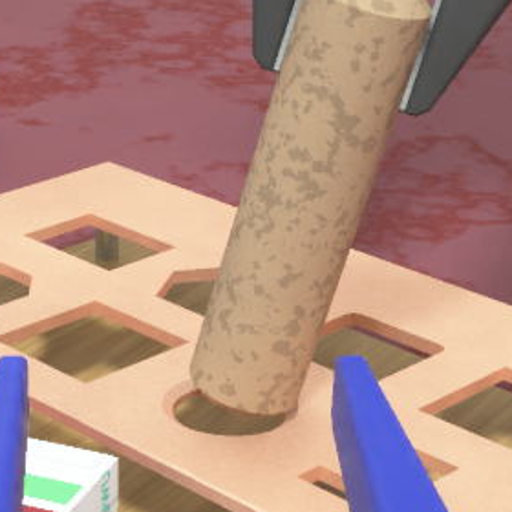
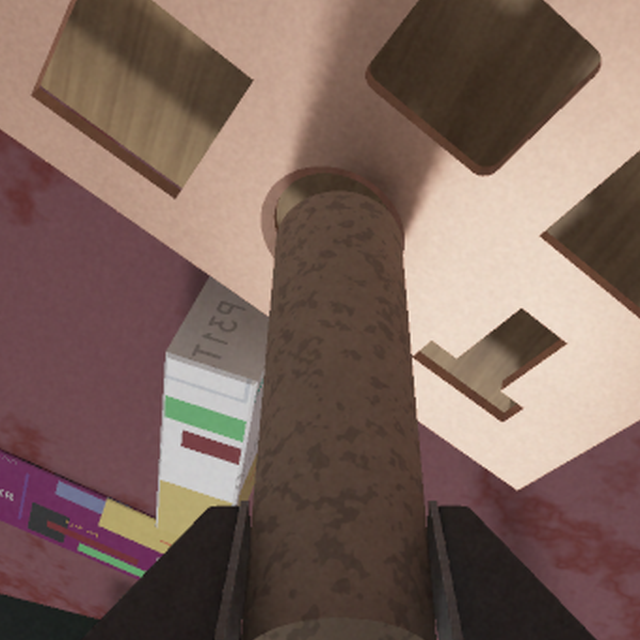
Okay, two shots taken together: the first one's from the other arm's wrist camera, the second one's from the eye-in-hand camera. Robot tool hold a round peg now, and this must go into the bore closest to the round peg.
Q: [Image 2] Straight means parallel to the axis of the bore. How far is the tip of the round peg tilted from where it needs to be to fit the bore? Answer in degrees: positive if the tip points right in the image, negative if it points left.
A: -13°
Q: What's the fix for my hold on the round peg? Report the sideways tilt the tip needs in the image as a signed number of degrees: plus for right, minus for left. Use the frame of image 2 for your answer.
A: 13°
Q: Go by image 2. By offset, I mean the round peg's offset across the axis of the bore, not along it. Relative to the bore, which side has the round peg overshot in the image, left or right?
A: Right
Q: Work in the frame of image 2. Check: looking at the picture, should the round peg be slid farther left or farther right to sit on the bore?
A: Farther left
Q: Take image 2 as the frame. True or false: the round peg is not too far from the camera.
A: True
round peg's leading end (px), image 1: (240, 392)
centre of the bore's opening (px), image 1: (229, 404)
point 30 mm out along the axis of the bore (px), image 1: (237, 213)
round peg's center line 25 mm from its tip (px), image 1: (289, 243)
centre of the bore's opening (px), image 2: (331, 234)
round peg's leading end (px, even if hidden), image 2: (338, 238)
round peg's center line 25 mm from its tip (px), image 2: (338, 367)
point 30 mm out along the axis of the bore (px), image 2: (265, 382)
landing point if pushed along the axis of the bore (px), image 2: (341, 231)
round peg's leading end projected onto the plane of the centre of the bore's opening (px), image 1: (240, 403)
